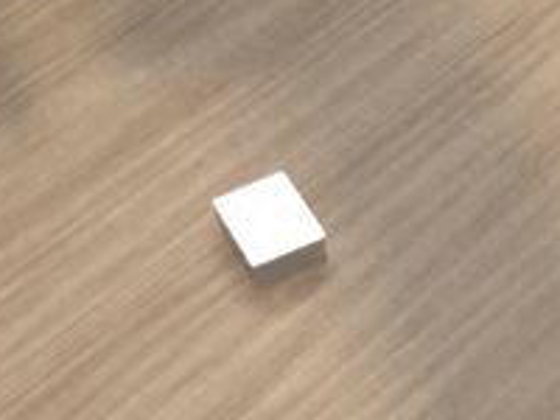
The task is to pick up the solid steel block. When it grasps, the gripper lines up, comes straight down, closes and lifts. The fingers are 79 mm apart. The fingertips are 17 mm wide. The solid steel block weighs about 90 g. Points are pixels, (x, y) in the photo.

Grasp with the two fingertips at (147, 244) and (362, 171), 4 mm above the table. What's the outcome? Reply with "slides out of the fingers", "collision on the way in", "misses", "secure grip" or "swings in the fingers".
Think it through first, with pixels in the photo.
Way in: clear.
The fingers overlap it by 10 mm from their tips.
Width at the pads: 26 mm
Once gripped, the pads press on it head-on.
Weight: about 90 g
Center of mass: (270, 231), 13 mm horizontally from the middle of where it's gripped
The pads can hold that.
Answer: secure grip
